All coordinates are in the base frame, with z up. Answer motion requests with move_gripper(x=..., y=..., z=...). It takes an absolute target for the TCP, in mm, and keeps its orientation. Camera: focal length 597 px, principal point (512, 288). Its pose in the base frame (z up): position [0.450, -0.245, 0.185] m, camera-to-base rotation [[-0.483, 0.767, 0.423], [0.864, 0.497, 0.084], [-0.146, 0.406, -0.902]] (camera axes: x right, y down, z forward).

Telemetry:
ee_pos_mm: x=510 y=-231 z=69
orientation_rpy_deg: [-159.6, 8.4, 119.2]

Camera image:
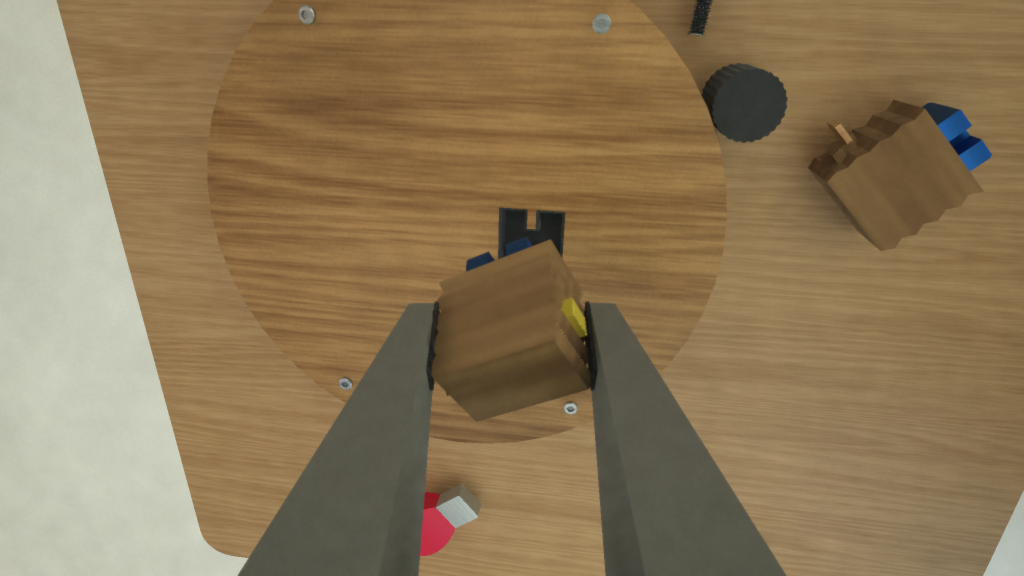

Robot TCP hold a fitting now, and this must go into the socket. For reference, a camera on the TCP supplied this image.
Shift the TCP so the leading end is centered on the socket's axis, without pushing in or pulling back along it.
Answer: move_gripper(x=511, y=-229, z=69)
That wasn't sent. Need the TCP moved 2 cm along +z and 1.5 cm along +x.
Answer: move_gripper(x=525, y=-231, z=89)
